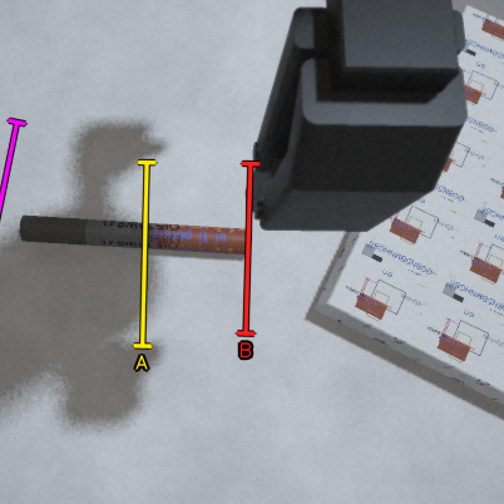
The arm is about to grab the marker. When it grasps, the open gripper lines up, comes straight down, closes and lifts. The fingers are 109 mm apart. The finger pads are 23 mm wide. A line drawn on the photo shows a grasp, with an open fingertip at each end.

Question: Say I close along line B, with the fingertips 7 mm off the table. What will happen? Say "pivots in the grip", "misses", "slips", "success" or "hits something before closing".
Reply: success
